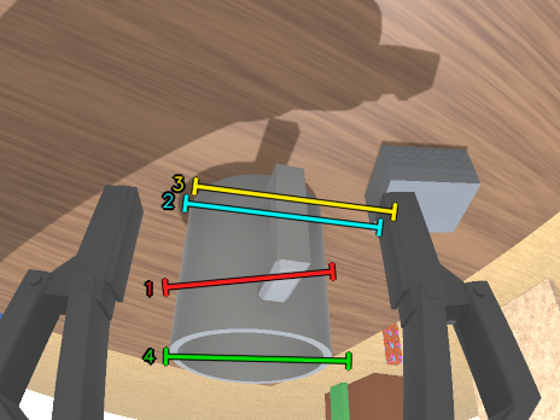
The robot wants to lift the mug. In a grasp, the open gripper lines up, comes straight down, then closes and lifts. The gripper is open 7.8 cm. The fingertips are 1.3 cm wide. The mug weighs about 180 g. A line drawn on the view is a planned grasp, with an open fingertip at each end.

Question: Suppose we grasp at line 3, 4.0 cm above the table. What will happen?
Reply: It's held firmly, and lifts cleanly.
